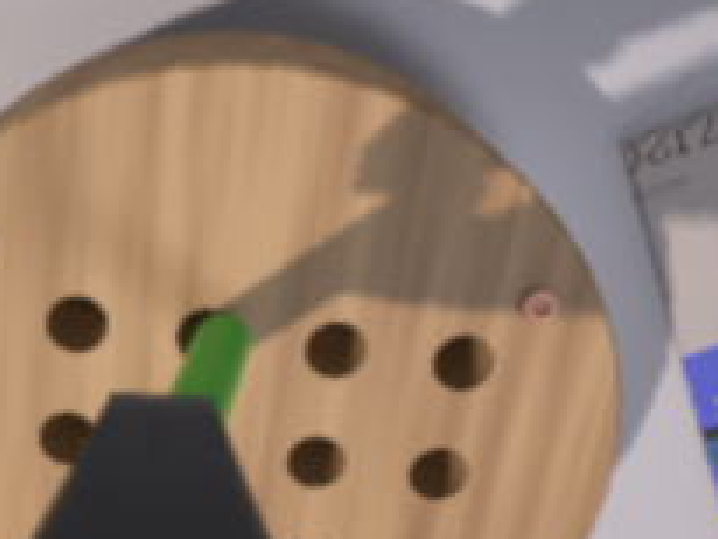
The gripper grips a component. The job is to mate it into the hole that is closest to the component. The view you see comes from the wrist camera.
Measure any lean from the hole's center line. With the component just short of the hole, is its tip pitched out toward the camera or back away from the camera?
Back away from the camera
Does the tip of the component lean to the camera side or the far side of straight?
It leans to the far side, by 5°.
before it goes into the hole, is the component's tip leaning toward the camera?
no
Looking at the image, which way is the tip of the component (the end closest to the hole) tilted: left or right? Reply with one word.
right
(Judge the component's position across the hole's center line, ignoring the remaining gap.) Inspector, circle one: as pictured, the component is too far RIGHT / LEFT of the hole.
Right
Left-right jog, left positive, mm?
2.1 mm
